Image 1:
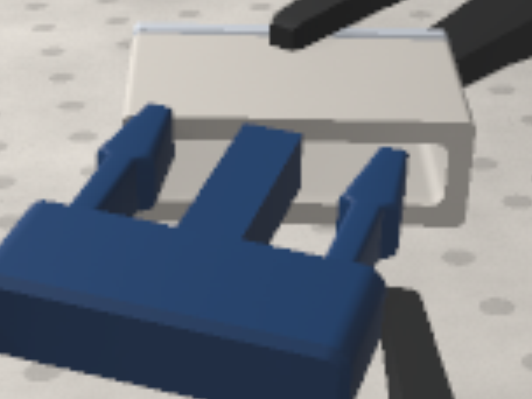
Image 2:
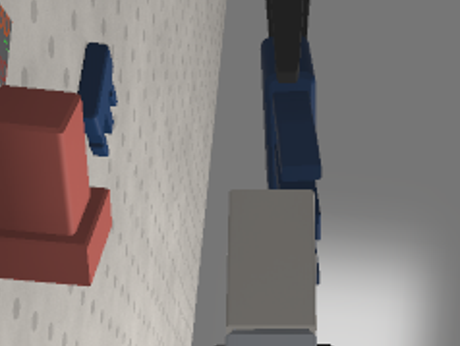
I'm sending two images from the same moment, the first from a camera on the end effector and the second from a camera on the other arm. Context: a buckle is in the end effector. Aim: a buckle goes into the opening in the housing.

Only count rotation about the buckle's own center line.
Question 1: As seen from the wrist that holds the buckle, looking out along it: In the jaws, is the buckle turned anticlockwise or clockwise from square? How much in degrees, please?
1 degree anticlockwise
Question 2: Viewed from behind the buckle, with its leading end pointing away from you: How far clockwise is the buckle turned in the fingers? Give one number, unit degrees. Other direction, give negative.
-1
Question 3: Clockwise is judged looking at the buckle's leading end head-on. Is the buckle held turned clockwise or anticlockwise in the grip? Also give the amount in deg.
1 degree clockwise
